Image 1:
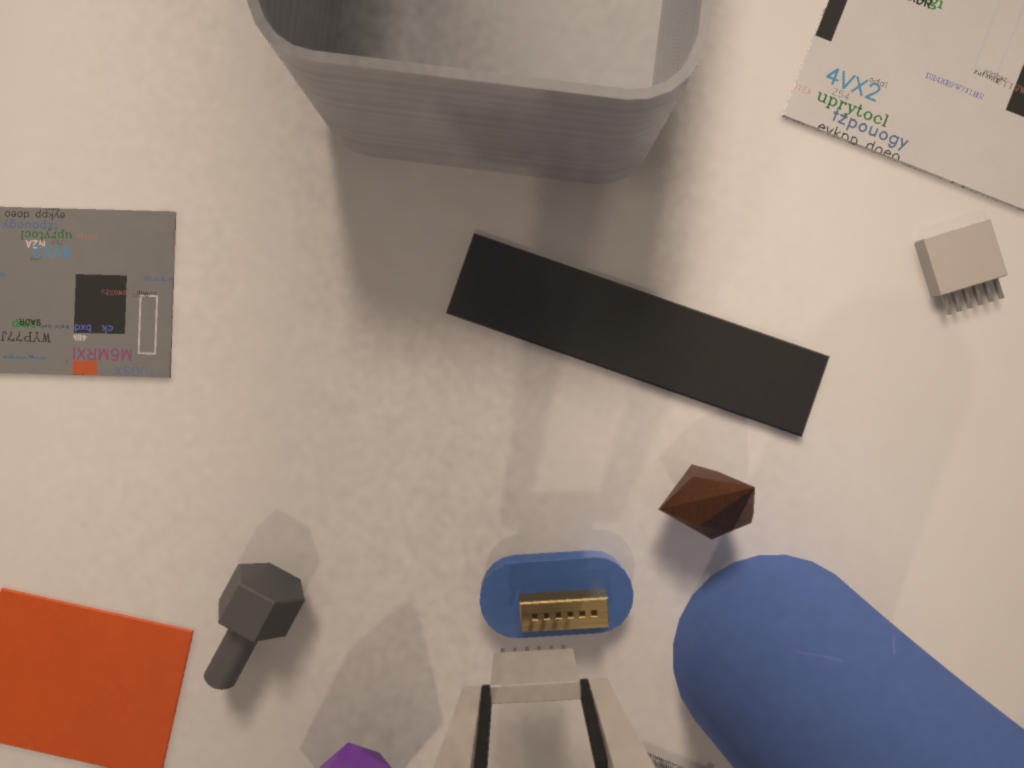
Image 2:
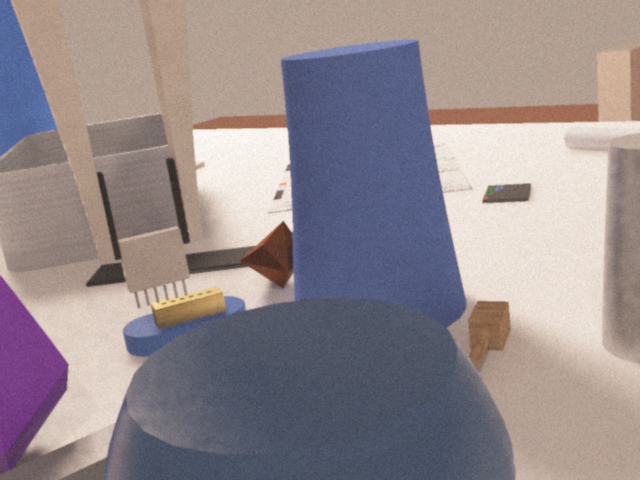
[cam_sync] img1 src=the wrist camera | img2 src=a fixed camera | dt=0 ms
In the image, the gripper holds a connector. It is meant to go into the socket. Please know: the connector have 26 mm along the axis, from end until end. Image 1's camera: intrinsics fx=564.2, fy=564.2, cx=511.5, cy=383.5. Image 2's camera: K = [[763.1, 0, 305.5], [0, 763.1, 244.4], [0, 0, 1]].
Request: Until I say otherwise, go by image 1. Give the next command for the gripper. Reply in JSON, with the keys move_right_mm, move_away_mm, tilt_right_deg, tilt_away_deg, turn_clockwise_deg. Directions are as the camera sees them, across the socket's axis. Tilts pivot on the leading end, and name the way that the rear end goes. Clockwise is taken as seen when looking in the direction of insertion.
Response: {"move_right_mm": 10.5, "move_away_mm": -6.7, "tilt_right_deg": 0, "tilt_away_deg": 2, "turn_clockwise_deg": 0}
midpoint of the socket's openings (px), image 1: (564, 615)
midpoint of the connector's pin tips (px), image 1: (533, 648)
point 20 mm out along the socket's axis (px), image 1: (571, 646)
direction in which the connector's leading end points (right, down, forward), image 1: [0.01, 0.04, 1.00]
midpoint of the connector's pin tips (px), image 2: (163, 301)
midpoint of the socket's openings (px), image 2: (186, 297)
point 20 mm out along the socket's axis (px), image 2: (176, 247)
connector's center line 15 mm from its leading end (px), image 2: (154, 262)
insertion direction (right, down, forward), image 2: [0.14, 0.95, 0.29]
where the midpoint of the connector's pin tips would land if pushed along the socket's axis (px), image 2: (164, 310)
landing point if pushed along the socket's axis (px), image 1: (532, 642)
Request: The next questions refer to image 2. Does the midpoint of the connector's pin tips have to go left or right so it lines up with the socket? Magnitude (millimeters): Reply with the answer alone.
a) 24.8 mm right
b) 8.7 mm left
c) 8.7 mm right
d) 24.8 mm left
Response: c
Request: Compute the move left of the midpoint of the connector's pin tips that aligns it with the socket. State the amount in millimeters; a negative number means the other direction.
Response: -8.7
